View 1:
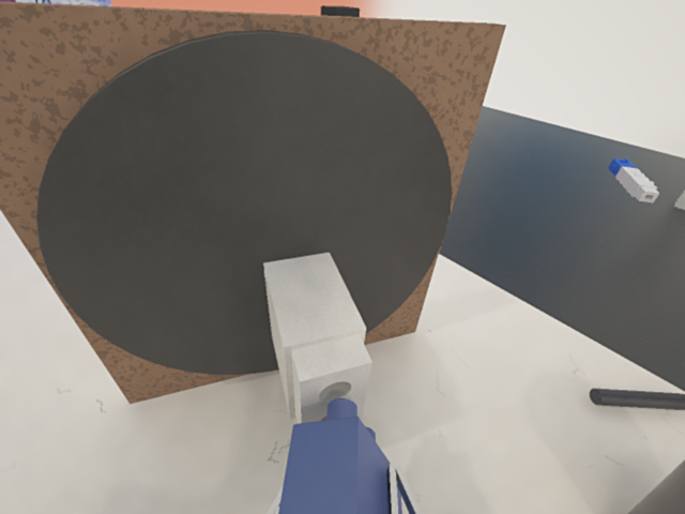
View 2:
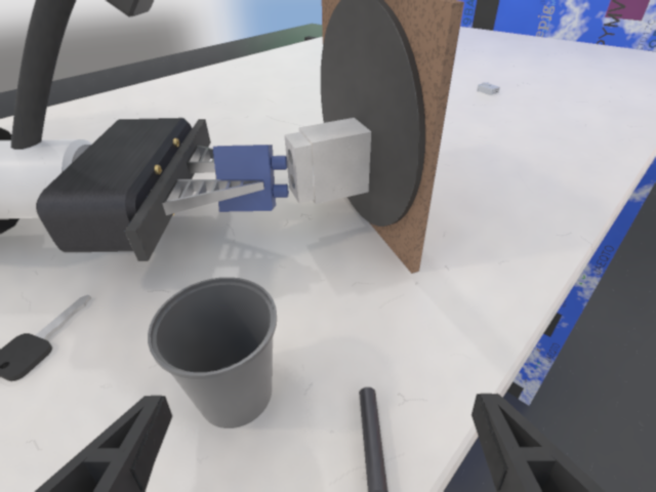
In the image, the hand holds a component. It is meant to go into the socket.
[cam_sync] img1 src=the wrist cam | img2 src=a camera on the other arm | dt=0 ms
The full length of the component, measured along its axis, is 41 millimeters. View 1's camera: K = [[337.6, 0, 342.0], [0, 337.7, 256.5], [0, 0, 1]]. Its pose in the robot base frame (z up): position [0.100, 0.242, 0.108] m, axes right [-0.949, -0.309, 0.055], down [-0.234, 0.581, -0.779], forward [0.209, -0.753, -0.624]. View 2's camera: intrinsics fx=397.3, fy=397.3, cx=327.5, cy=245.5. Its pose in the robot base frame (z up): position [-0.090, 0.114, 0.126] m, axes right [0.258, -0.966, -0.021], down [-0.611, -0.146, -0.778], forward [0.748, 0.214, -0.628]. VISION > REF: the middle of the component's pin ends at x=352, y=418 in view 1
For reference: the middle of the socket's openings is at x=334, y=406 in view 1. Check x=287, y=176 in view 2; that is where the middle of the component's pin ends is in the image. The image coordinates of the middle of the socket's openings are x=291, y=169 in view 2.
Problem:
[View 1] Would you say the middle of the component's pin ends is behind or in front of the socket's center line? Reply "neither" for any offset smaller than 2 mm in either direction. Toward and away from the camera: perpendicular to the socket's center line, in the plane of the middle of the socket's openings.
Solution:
Behind
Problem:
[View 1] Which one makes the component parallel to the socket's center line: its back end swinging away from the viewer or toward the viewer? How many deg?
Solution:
Away, 4°
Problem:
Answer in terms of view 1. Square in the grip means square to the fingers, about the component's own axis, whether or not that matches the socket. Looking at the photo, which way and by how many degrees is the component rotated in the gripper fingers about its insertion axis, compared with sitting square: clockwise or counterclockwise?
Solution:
counterclockwise, 24°
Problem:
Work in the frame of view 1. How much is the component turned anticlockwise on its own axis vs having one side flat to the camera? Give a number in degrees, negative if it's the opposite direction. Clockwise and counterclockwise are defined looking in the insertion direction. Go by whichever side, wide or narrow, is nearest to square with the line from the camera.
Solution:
20
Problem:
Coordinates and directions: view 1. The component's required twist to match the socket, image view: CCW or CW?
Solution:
CW
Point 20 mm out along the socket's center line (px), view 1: x=358, y=480
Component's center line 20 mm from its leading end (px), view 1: x=350, y=499
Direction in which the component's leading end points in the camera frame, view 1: [0.06, -0.63, 0.78]
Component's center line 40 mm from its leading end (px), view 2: x=221, y=178
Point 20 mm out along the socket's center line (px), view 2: x=259, y=176
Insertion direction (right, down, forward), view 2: [0.93, -0.25, 0.28]
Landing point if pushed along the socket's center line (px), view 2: x=294, y=175
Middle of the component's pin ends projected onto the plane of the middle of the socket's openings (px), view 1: x=347, y=405
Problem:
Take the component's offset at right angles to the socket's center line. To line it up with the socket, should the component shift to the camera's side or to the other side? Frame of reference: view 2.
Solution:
the other side
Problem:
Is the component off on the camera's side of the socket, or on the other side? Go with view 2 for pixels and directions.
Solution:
the camera's side
